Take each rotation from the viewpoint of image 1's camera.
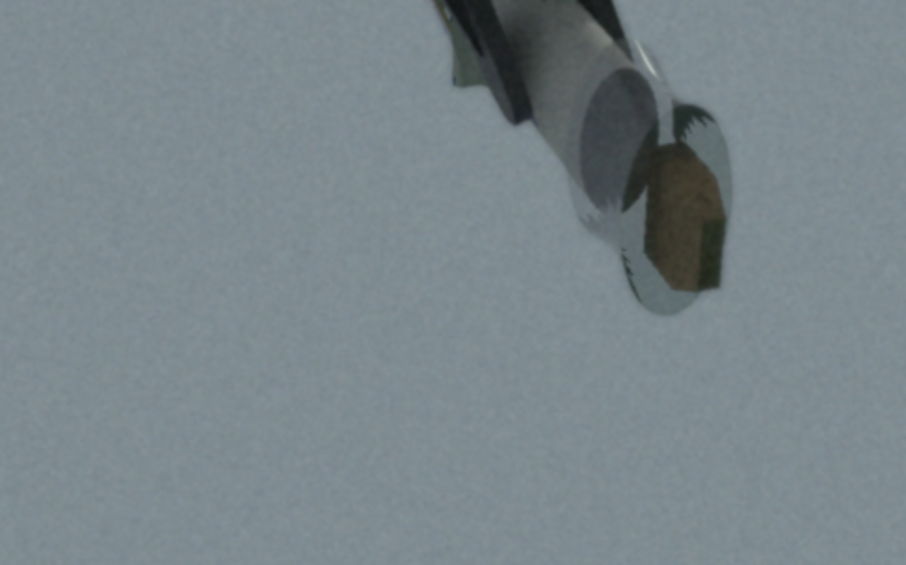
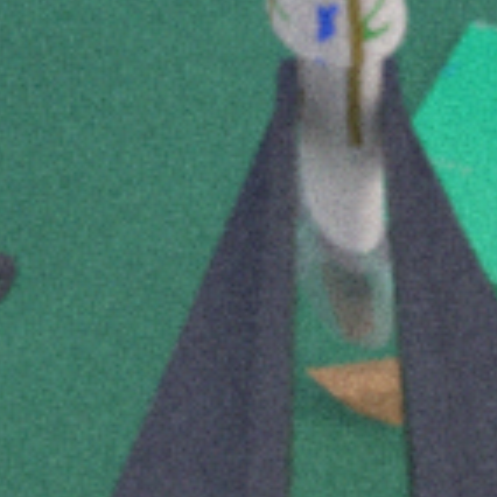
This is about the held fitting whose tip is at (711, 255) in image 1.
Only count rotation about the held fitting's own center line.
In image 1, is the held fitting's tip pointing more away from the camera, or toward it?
Toward
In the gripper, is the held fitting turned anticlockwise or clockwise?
Clockwise
